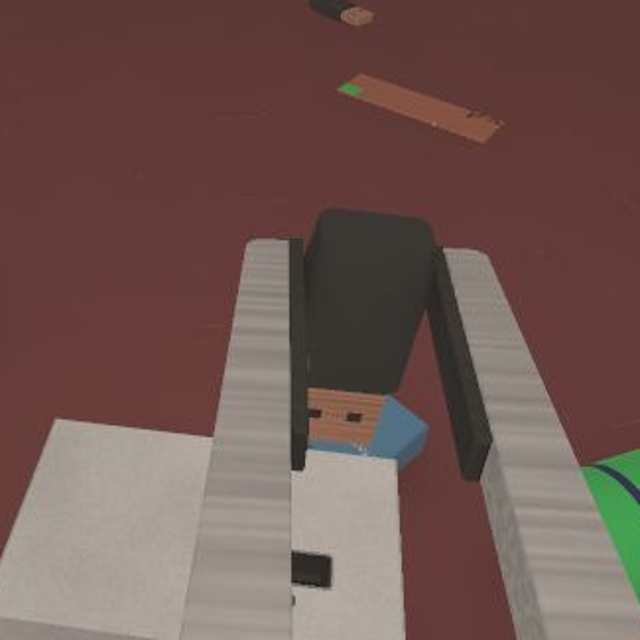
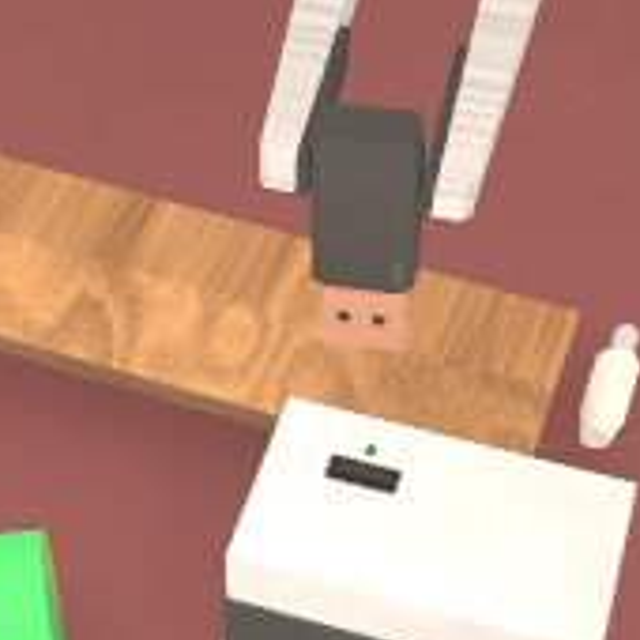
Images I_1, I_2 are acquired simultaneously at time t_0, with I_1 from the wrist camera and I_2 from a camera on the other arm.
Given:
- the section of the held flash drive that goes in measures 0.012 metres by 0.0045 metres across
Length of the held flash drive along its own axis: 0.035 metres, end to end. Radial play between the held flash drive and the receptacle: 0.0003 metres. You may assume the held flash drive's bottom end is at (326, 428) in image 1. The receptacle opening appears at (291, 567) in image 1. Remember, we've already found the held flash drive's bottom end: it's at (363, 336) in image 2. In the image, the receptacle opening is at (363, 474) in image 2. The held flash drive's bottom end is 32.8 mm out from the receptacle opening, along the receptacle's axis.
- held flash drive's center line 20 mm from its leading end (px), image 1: (352, 325)
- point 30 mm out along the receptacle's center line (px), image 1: (305, 447)
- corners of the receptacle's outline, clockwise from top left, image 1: (253, 546), (331, 556), (330, 588), (250, 577)
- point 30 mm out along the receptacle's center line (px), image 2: (380, 348)
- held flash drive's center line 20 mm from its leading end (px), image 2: (366, 224)
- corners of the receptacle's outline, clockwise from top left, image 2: (332, 454), (401, 471), (394, 494), (324, 476)
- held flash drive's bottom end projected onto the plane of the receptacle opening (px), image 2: (346, 476)
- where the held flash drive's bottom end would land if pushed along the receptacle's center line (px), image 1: (308, 561)
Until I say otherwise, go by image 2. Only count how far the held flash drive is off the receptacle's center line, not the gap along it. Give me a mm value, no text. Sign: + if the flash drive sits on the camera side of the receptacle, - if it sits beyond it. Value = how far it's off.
1
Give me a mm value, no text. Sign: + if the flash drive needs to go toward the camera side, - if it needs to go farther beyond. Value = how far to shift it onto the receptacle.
-1
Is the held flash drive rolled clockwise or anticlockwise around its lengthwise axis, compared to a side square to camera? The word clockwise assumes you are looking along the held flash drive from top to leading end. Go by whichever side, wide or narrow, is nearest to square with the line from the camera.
clockwise
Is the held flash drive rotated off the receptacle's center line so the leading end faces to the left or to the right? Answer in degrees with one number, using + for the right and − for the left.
+4
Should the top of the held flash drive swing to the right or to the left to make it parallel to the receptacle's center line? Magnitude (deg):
right, 4°
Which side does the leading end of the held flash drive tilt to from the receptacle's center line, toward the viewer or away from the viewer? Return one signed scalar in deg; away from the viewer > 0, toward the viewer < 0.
-1
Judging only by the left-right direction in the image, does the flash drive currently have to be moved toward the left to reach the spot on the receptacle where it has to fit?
No
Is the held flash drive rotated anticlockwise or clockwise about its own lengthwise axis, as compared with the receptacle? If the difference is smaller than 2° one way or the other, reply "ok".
anticlockwise
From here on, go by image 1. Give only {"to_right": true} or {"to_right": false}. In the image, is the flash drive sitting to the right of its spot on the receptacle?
{"to_right": true}
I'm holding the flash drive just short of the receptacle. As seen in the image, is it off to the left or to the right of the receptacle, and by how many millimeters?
To the right, 2 mm
